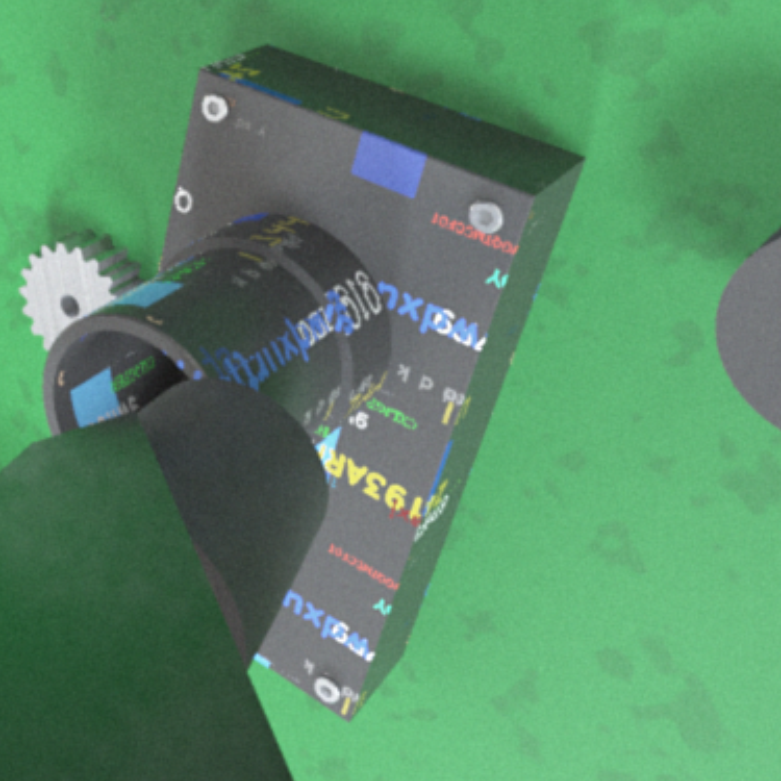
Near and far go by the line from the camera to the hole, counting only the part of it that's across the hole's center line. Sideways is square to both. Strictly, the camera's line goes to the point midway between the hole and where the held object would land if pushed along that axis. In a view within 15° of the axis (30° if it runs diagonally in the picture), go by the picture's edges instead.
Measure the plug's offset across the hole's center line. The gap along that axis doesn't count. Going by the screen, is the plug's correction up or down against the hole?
The correction is up on the screen.

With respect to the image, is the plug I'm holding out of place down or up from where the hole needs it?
down

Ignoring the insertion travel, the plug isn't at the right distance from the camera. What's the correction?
Move it farther from the camera.

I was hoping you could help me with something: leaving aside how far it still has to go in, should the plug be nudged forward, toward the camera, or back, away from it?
back

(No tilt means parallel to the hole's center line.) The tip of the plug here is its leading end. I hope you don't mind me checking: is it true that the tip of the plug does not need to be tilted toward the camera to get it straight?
No

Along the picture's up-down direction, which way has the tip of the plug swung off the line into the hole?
Upward

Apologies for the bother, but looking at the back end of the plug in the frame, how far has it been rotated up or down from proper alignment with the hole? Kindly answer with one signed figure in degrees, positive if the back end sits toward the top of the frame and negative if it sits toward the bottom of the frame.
-7°

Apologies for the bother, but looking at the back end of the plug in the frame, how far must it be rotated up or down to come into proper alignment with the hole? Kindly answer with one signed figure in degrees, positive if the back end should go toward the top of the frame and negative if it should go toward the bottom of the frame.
+7°
